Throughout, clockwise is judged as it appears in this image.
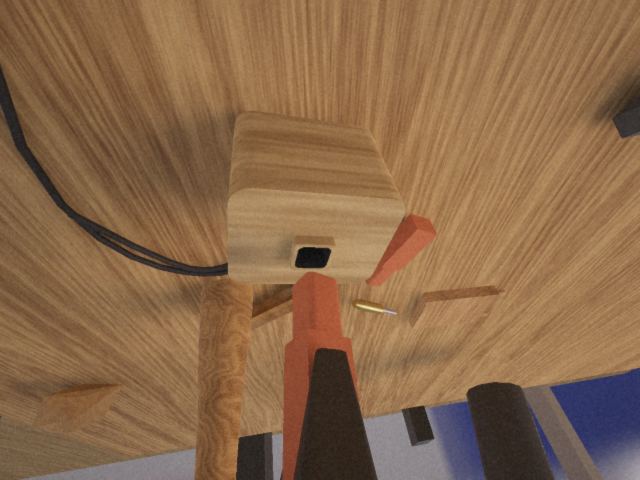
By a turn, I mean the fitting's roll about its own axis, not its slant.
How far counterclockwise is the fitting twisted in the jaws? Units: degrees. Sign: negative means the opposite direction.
-22
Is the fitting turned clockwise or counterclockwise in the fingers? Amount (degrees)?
Clockwise, 22°
